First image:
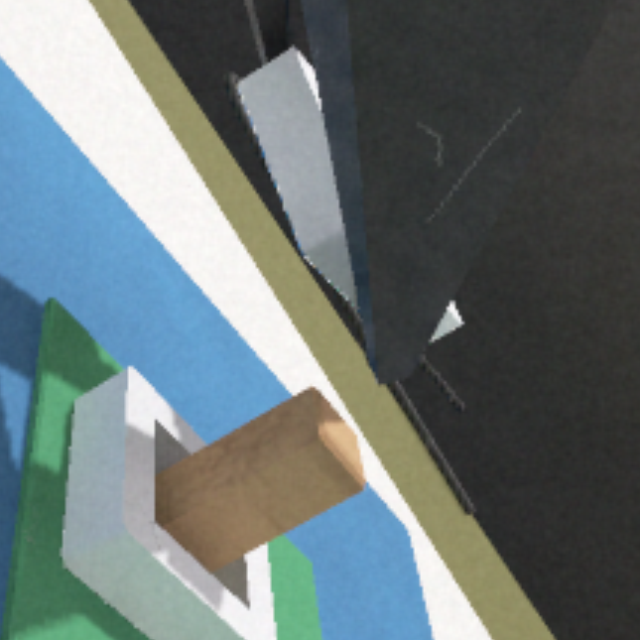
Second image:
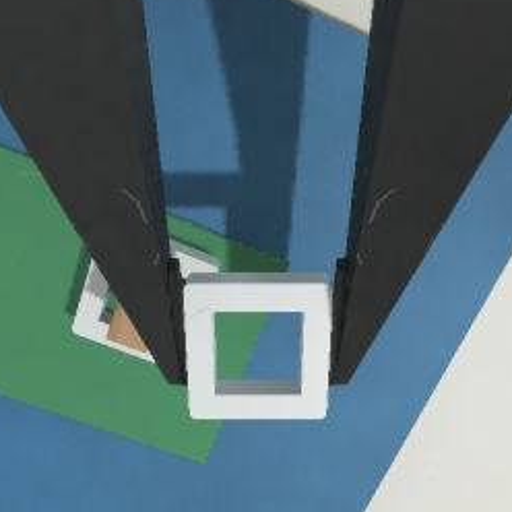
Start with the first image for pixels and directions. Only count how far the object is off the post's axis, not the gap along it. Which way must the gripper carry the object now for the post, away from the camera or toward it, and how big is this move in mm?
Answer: Toward the camera, 17 mm.
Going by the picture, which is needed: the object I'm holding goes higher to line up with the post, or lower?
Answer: lower
